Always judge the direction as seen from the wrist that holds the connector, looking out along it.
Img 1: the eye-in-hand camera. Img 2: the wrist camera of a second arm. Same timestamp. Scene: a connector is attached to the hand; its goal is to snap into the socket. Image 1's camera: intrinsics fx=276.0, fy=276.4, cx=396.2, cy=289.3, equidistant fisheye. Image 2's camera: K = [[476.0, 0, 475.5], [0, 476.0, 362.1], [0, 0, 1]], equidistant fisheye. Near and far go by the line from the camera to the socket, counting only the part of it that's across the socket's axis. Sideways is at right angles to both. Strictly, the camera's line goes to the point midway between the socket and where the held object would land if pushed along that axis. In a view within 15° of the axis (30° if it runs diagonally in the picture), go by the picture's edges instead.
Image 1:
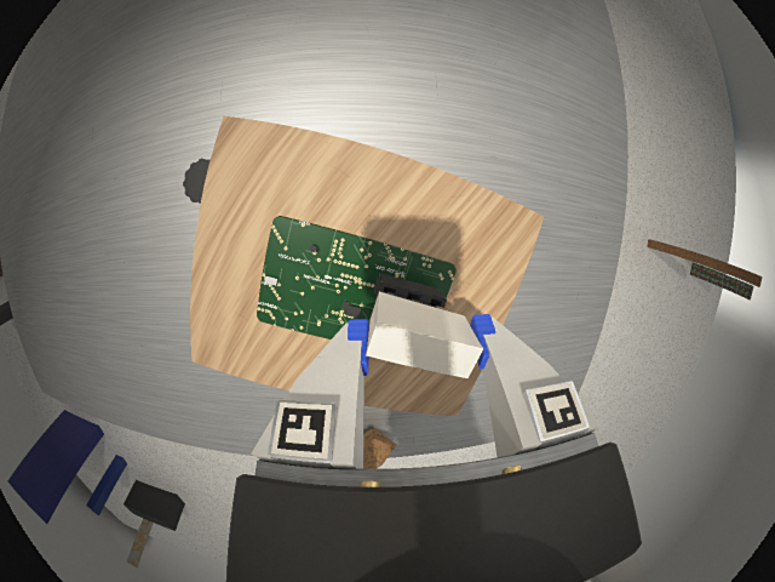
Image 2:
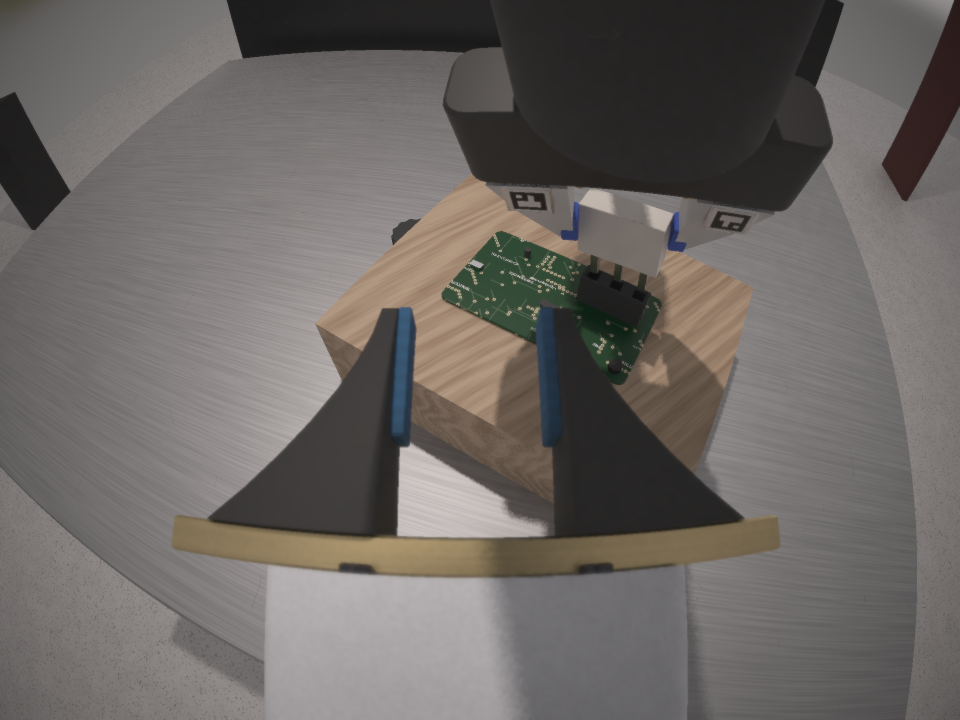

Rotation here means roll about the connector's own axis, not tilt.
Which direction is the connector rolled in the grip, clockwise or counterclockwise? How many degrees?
19° clockwise
